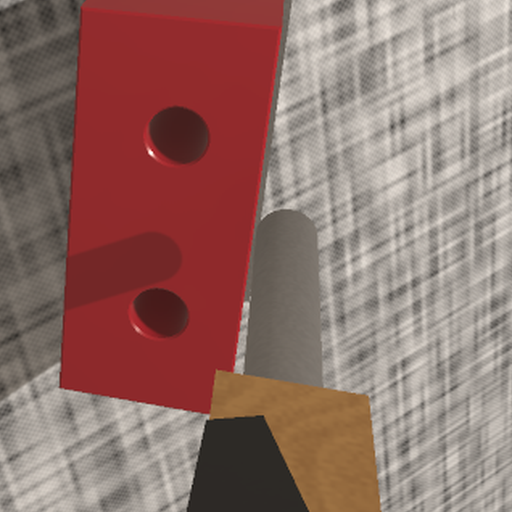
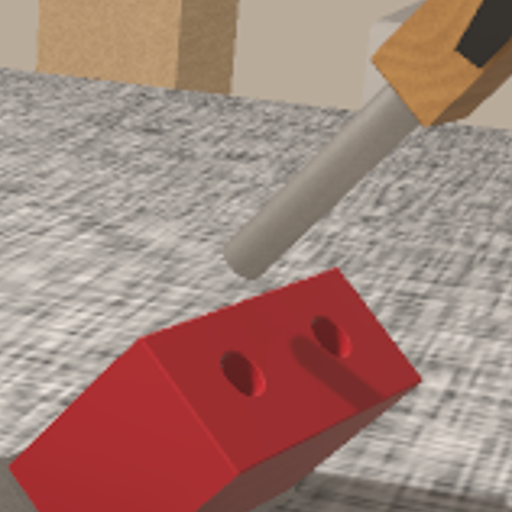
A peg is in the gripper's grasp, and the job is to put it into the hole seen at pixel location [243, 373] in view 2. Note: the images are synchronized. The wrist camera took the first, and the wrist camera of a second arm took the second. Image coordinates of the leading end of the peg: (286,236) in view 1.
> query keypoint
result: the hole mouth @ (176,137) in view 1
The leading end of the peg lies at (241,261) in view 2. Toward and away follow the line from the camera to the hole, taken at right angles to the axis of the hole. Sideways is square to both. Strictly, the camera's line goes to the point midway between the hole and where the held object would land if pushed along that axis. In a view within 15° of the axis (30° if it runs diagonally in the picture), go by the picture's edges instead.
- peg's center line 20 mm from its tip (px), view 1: (284,304)
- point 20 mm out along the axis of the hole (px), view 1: (160,189)
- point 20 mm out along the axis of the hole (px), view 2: (313,309)
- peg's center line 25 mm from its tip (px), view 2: (328,176)
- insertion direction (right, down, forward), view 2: [-0.56, 0.56, 0.61]
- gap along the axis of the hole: 7 mm
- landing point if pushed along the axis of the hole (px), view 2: (218,283)
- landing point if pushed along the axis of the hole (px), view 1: (287,215)
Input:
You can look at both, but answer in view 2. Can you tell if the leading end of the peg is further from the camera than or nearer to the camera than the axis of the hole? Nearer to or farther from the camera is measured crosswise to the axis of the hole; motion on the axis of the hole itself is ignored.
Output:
further
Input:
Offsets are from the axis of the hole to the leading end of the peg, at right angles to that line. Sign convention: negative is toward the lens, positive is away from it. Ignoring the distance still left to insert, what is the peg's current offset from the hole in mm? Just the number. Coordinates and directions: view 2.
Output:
14
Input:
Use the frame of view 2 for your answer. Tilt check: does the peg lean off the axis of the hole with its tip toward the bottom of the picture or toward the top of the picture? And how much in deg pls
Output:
0.0°
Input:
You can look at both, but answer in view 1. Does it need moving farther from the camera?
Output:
No.
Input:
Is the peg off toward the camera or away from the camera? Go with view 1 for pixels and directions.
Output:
away from the camera
